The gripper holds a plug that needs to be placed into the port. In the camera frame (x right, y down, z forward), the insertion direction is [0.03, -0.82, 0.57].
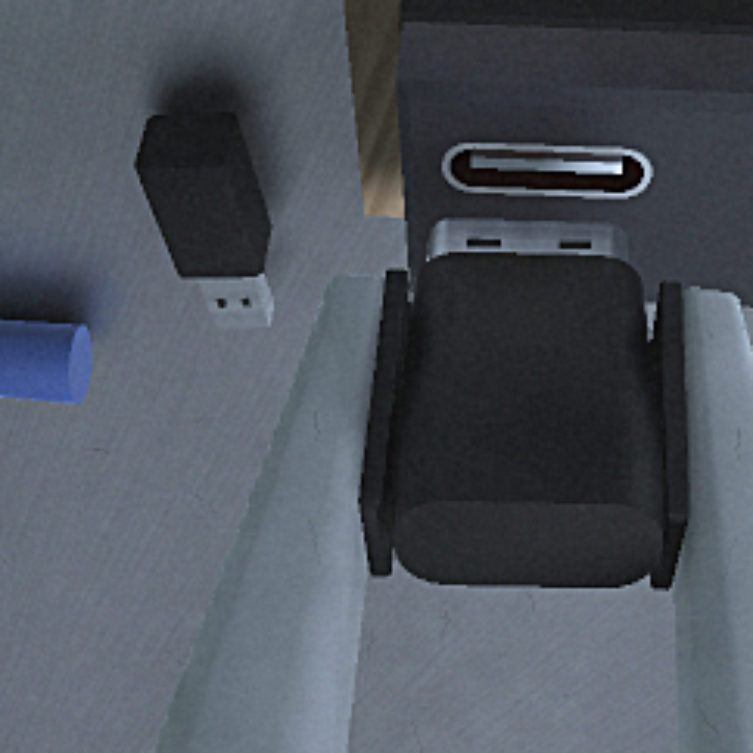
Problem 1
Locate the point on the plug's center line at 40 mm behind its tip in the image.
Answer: (528, 508)
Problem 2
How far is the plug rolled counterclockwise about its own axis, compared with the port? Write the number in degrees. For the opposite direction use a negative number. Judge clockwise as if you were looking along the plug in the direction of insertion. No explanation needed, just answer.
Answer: 0
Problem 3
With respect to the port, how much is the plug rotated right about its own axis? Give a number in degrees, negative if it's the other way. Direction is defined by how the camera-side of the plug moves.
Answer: 0
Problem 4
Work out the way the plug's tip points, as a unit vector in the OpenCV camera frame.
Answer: [0.00, -0.68, 0.73]
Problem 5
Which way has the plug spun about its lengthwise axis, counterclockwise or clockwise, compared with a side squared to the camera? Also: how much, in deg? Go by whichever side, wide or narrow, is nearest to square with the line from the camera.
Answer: clockwise, 2°
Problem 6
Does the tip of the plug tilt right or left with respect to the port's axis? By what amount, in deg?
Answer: left, 1°
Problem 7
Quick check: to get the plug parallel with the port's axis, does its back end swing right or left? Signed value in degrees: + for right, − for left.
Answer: -1
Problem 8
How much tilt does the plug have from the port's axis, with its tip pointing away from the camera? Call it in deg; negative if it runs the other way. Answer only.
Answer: 12
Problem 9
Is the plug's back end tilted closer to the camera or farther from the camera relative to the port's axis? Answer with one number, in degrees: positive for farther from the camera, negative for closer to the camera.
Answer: -12
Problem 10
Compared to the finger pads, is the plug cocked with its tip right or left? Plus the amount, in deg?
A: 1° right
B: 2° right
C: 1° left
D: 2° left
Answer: D
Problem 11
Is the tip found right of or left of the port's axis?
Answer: left
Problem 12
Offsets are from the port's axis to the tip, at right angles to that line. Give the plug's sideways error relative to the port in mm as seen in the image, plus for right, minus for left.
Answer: -1.7 mm
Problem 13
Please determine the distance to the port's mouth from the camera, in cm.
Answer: 14.9 cm
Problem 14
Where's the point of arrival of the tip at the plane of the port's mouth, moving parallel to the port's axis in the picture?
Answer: (531, 168)
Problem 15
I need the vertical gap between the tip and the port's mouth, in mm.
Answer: 10.8 mm
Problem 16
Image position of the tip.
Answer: (528, 240)
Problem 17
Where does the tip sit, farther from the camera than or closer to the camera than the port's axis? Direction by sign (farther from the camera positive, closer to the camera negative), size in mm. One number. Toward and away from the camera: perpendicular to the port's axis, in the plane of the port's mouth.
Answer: -0.2
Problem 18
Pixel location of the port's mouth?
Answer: (546, 170)
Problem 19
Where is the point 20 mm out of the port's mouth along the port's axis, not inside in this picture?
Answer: (542, 307)
